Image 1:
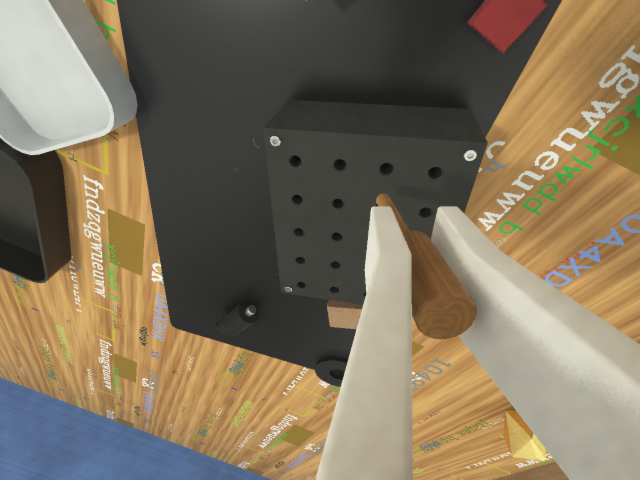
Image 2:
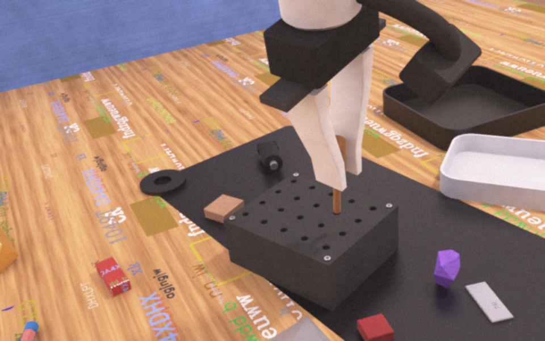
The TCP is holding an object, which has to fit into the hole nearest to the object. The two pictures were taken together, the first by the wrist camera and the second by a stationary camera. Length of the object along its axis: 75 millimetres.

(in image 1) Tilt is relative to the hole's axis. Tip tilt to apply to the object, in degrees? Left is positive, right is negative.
-12°
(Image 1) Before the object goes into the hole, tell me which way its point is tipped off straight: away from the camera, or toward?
Away
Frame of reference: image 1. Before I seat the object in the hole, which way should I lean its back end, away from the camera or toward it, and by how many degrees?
Away from the camera, by 11 degrees.
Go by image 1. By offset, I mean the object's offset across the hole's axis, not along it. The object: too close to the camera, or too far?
Too far
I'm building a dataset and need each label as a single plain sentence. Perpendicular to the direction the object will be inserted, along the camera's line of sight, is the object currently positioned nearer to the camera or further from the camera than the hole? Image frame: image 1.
It is positioned further from the camera.
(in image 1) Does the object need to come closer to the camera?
Yes.
